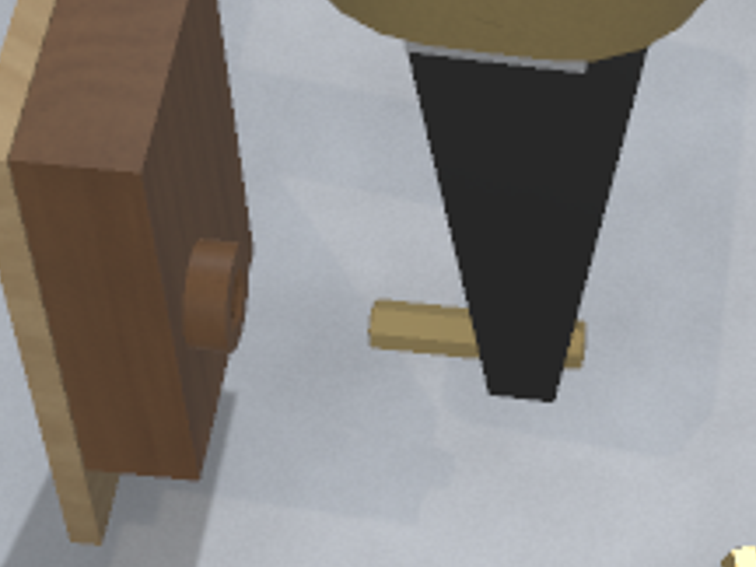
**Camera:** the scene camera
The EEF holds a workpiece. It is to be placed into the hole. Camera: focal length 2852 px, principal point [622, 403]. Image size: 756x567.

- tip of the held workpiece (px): [371, 323]
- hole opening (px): [237, 297]
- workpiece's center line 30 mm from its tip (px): [578, 344]
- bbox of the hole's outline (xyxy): [232, 272, 242, 322]
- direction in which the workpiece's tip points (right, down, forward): [-0.99, -0.11, 0.05]

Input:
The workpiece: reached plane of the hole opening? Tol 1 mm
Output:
no
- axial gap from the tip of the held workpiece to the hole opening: 20.7 mm
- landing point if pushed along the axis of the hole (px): [230, 308]
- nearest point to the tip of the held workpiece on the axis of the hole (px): [377, 311]
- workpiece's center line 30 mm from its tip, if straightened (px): [578, 343]

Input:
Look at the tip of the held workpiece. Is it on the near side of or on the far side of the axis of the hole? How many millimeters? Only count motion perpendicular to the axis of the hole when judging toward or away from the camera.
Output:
Hard to tell from this view: probably between 11.0 mm to the near side and 1.0 mm to the far side. A closer look or another angle would help.

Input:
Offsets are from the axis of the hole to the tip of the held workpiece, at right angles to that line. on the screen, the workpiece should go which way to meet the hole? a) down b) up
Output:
b

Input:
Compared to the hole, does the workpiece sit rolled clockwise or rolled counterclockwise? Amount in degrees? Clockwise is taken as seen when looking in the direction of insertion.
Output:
Unclear from this view: probably between 26 degrees clockwise and 7 degrees counterclockwise. I'd look again from closer, or from another side.
